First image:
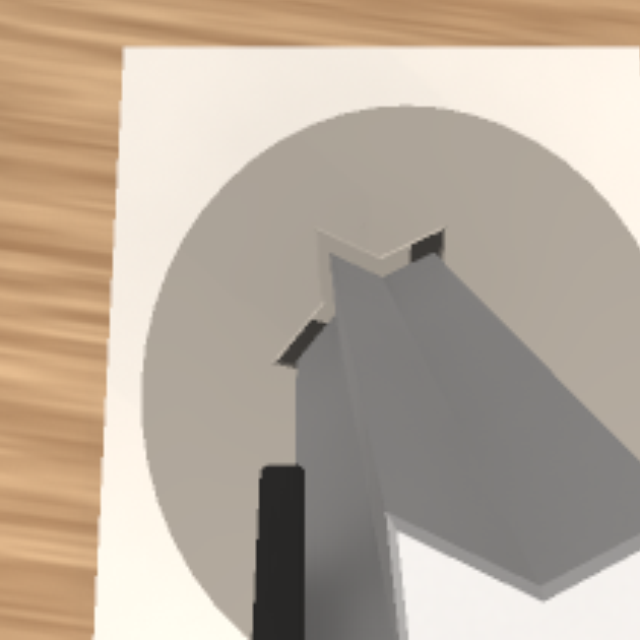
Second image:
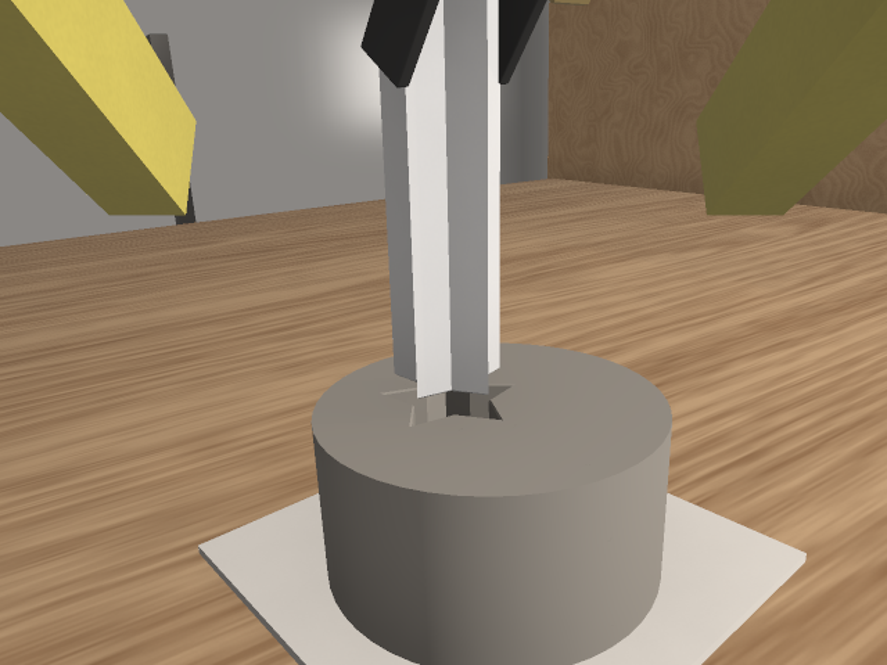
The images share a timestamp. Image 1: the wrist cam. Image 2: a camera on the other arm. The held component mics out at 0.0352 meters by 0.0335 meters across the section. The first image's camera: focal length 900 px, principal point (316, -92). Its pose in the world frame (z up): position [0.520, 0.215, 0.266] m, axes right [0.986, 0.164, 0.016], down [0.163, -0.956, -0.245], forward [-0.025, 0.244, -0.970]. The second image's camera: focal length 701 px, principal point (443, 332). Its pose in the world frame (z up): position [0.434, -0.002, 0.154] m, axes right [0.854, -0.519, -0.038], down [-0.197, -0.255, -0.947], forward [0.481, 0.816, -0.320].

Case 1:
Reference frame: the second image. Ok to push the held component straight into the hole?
Yes. It's lined up and straight, so slide it straight in.
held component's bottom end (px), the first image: (382, 329)
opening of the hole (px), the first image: (381, 323)
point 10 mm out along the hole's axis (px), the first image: (385, 333)
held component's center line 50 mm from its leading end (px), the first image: (412, 406)
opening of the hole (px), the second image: (450, 397)
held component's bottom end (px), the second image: (448, 378)
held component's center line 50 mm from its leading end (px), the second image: (445, 226)
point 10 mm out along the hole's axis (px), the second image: (449, 369)
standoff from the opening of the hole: 7 mm
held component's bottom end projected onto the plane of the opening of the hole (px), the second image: (449, 397)
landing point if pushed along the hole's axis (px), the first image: (379, 323)
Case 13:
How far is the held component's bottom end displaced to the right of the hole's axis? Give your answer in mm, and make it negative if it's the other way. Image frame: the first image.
0
